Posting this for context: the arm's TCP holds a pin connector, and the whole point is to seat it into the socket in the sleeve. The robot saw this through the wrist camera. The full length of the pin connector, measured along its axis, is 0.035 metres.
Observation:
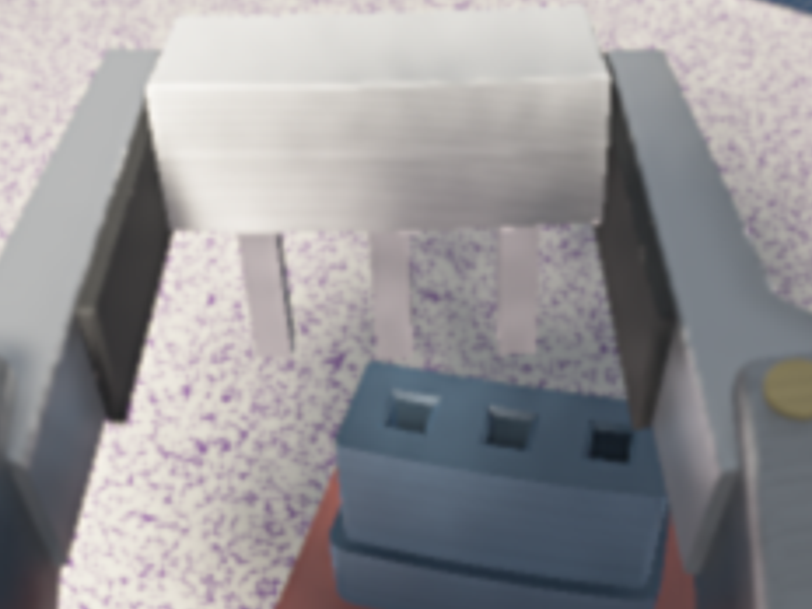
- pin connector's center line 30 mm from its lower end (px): (380, 94)
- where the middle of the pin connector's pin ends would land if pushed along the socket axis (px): (401, 473)
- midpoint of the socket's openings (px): (509, 428)

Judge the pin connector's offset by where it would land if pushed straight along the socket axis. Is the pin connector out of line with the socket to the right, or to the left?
left

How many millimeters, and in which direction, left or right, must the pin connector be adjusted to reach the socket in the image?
12 mm, right

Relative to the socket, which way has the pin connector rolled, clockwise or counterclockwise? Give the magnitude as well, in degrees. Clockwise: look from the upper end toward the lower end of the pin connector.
counterclockwise, 15°
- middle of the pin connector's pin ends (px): (395, 345)
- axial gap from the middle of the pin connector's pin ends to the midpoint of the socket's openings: 22 mm

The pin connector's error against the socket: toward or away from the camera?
Toward

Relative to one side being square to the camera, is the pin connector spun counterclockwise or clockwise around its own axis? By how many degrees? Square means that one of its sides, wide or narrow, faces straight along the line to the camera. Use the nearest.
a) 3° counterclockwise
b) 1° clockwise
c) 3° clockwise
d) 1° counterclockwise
c
